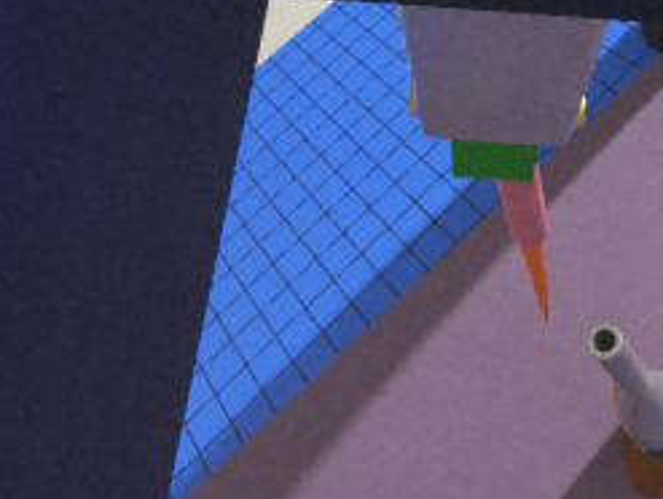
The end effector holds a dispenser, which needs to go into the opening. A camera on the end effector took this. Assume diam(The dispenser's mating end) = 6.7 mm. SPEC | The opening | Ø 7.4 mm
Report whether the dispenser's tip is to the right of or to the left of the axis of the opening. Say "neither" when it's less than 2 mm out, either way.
left
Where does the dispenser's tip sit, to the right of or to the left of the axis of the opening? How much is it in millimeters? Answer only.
left, 13 mm
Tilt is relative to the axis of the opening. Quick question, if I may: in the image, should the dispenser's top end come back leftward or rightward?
It should come back 11.8° leftward.
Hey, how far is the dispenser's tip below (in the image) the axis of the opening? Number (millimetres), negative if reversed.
-2
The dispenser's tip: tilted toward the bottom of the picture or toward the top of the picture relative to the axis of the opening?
down
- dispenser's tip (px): (547, 320)
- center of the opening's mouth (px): (604, 340)
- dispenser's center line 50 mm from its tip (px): (528, 226)
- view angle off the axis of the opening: 22.9°
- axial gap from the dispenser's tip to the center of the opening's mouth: 17 mm
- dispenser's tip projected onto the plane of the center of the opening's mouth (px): (563, 339)
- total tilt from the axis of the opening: 13.3°
